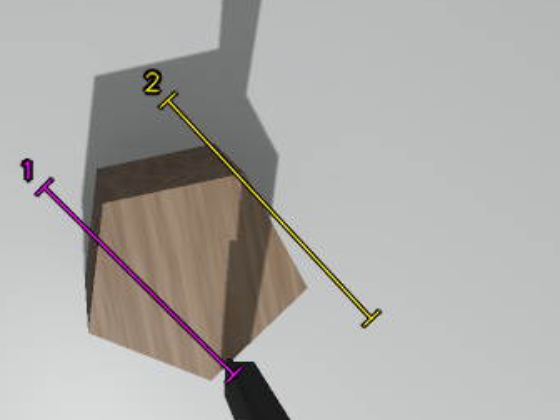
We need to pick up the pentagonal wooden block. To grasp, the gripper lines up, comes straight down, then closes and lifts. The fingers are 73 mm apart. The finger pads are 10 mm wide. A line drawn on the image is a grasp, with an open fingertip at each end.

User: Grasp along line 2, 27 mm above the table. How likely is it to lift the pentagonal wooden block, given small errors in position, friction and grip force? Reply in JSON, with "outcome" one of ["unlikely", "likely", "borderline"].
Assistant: {"outcome": "unlikely"}
